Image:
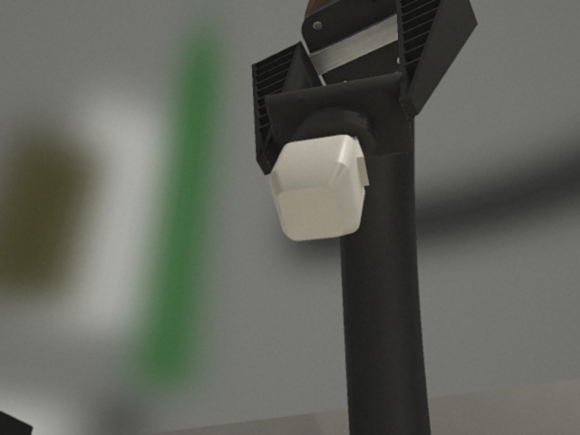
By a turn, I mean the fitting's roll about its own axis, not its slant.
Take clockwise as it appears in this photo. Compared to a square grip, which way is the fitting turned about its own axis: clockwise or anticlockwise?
Clockwise
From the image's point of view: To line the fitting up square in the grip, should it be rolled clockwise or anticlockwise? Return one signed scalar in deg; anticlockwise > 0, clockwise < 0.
14
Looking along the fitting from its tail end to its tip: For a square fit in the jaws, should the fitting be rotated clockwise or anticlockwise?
Clockwise
